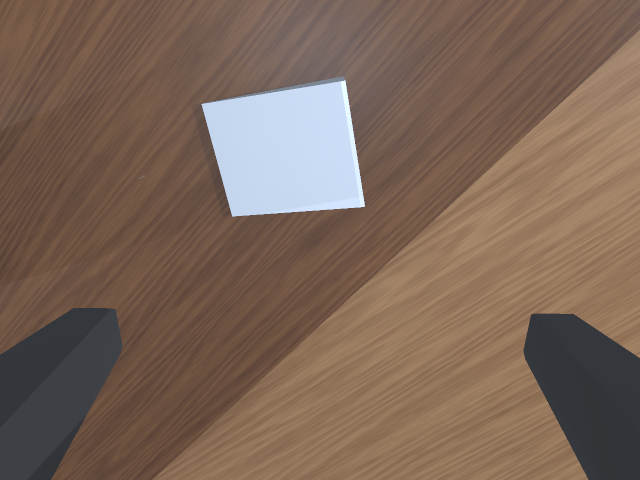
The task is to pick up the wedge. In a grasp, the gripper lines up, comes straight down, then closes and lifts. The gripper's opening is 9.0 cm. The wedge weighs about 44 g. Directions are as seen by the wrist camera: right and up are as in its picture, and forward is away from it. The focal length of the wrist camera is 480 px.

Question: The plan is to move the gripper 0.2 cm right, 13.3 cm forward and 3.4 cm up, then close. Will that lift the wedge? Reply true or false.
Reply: false

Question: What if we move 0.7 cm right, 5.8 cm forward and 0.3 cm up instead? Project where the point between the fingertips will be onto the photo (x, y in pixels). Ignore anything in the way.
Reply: [341, 289]

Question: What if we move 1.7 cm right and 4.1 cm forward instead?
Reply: [378, 304]
